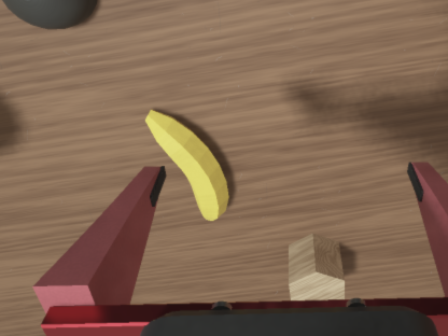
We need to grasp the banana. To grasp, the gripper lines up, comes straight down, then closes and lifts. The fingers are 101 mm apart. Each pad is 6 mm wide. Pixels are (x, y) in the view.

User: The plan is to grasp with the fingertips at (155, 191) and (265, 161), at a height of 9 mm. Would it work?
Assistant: Yes
